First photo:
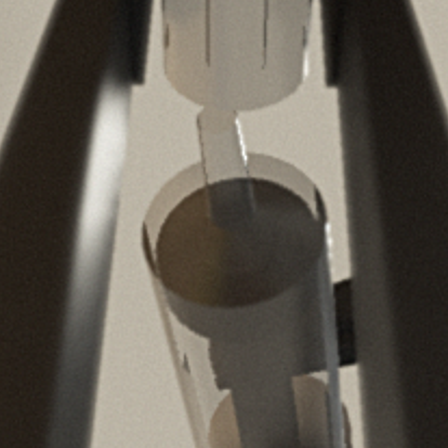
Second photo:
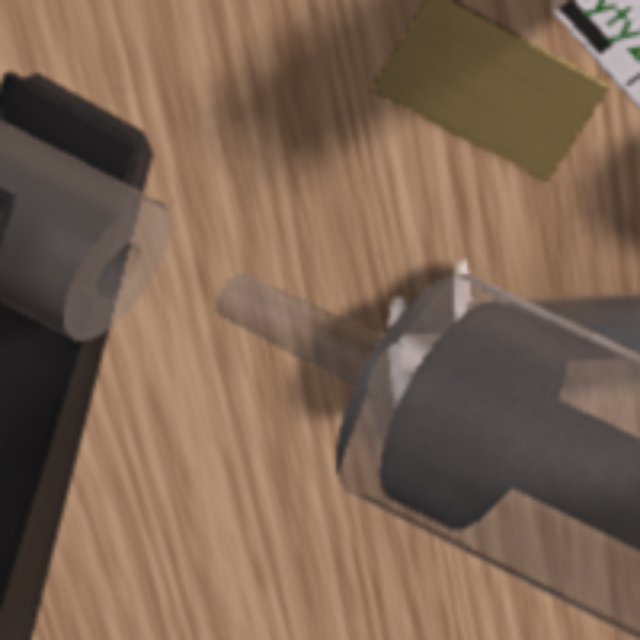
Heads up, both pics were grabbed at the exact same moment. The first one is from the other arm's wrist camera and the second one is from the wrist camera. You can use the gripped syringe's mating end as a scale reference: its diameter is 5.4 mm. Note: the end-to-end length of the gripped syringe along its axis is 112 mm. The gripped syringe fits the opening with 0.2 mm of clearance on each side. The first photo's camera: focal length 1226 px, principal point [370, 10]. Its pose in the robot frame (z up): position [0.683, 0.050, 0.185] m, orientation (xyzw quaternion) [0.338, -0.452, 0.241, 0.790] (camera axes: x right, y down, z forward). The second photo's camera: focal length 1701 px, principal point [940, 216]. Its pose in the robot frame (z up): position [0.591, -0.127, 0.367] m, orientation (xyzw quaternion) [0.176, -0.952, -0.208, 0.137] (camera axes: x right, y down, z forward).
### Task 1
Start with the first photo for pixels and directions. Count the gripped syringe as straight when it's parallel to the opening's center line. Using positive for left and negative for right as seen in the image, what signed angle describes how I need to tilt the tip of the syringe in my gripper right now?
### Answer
-6°
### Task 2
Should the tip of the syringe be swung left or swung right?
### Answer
It should be swung right.
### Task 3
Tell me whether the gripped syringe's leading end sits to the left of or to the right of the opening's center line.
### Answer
Left
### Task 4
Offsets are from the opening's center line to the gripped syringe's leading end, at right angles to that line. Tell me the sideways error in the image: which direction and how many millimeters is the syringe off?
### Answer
Left, 2 mm
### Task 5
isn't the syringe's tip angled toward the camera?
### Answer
yes
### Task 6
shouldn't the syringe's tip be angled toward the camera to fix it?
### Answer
no
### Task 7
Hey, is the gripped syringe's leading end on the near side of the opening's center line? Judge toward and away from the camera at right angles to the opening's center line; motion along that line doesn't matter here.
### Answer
No
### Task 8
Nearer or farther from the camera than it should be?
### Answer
farther
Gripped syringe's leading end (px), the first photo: [216, 118]
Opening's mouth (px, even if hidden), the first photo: [236, 61]
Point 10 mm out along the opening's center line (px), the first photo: [234, 132]
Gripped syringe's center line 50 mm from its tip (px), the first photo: [256, 356]
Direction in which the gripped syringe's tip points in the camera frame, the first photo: [-0.02, -0.70, -0.71]
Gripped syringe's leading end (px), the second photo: [232, 294]
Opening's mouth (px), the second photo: [118, 270]
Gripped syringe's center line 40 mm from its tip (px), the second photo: [611, 480]
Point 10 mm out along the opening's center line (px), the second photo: [215, 320]
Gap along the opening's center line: 10 mm
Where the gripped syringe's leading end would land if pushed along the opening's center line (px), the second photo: [137, 246]
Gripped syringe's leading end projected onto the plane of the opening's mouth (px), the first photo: [217, 47]
